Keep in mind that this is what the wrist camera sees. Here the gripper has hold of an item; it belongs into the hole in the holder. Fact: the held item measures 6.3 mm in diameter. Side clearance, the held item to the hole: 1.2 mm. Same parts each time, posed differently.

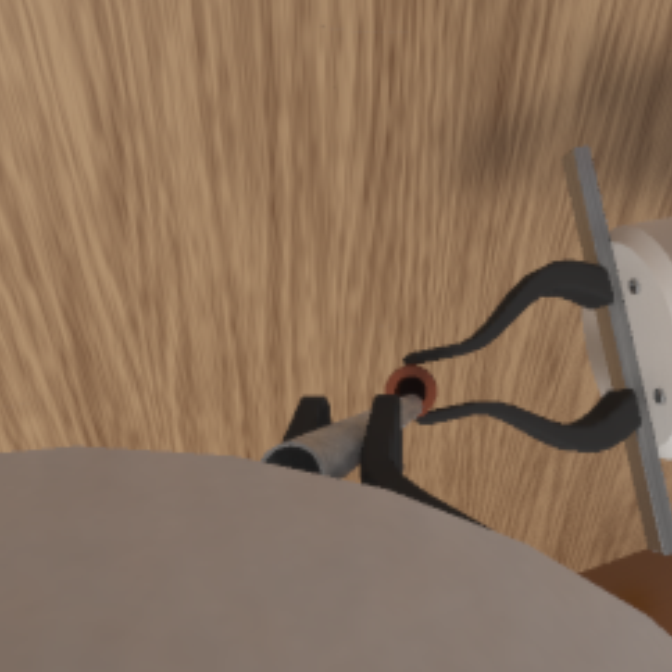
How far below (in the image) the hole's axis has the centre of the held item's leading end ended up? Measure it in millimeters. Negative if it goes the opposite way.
4
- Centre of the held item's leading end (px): [411, 406]

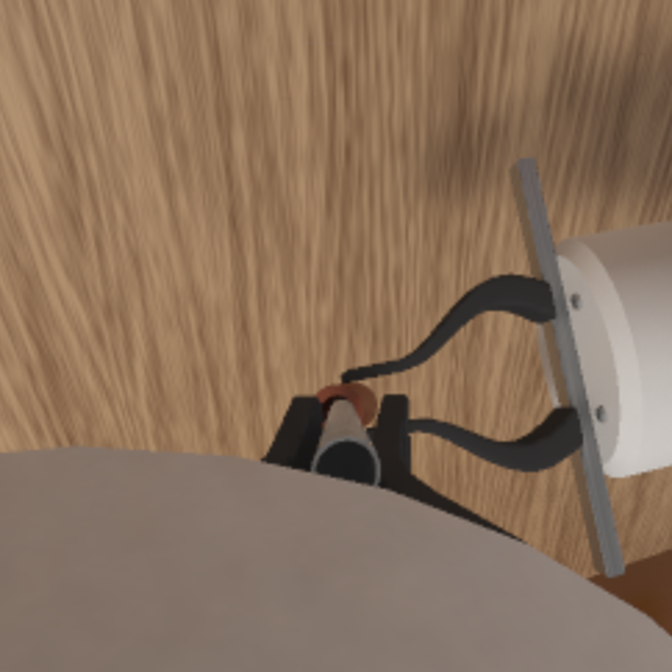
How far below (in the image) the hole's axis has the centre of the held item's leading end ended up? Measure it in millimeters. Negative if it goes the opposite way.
0
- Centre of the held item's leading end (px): [342, 411]

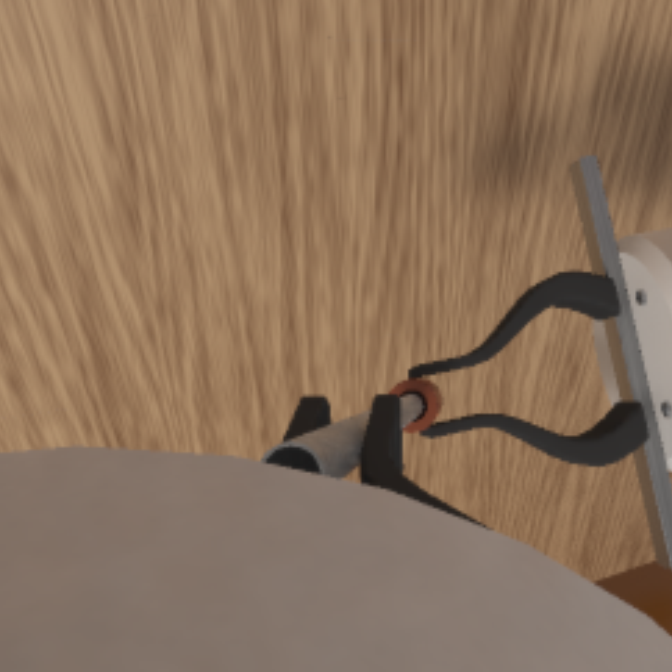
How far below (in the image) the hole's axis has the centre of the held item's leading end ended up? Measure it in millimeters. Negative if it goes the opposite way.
0
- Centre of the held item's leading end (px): [411, 406]

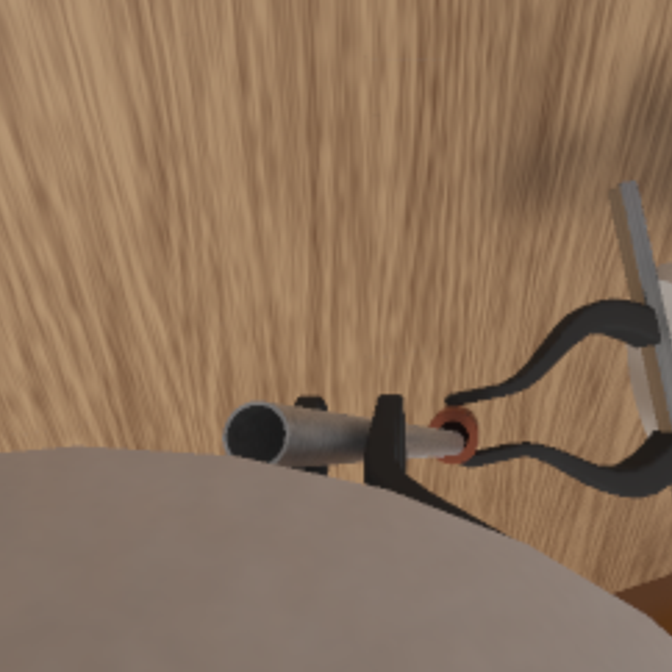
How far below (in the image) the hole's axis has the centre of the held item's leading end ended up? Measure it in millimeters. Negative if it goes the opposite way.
2
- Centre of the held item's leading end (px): [452, 443]

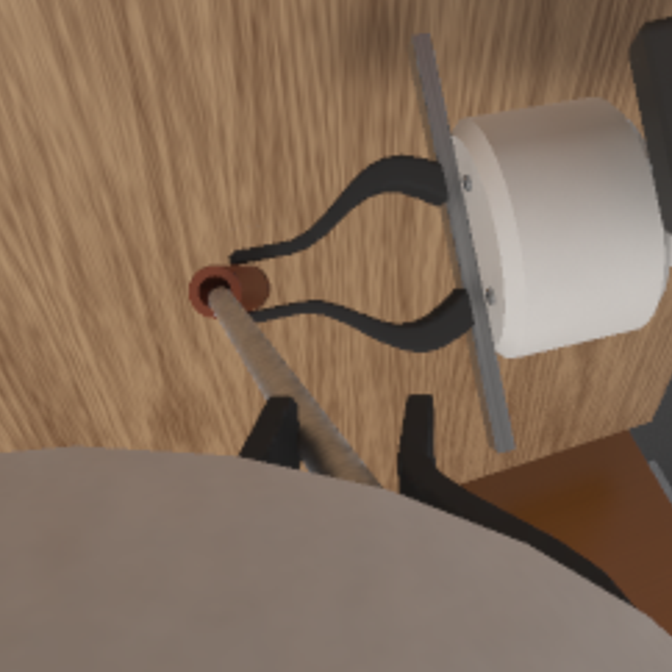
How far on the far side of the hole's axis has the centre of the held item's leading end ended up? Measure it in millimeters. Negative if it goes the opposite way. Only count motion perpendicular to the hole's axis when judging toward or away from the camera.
-3
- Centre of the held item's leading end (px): [221, 299]
